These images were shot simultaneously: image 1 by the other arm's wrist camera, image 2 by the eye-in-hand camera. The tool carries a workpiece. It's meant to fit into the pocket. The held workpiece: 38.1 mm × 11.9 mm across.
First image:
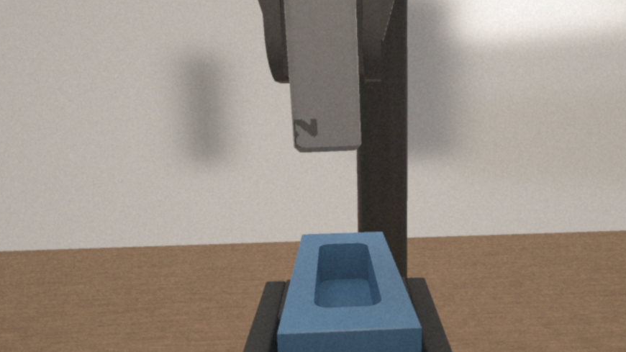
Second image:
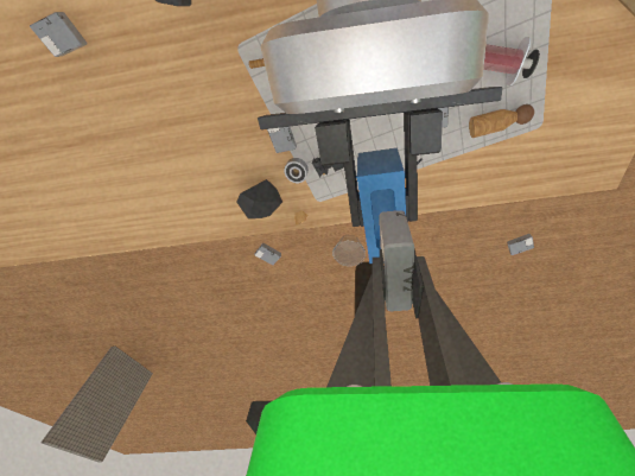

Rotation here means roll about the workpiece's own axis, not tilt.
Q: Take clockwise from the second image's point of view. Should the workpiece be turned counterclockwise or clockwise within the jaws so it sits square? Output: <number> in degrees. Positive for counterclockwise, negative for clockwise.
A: -3

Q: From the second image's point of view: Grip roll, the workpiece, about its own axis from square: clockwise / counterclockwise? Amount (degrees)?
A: 3 deg counterclockwise

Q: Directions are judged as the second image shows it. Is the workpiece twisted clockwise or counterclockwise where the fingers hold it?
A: counterclockwise
